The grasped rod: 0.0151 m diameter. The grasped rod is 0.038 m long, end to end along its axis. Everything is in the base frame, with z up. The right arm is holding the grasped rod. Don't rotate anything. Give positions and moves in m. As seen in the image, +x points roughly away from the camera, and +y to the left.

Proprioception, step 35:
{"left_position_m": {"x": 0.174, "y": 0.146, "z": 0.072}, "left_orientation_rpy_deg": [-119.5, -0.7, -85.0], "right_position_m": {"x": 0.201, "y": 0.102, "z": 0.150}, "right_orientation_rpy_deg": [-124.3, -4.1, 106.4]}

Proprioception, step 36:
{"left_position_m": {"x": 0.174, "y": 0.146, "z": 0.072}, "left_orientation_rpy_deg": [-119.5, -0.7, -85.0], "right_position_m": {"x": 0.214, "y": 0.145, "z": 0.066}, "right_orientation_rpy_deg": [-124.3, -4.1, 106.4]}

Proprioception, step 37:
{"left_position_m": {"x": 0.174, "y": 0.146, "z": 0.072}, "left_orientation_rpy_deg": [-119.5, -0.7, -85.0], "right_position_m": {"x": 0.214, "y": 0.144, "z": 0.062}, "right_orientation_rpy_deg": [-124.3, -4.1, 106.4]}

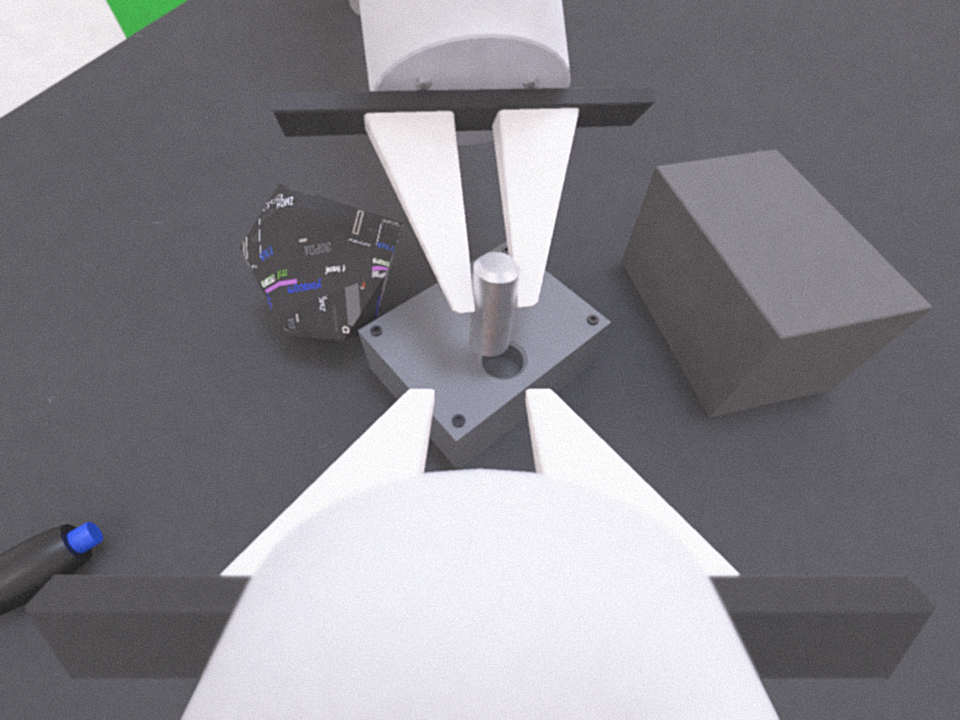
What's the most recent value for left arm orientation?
[-119.5, -0.7, -85.0]
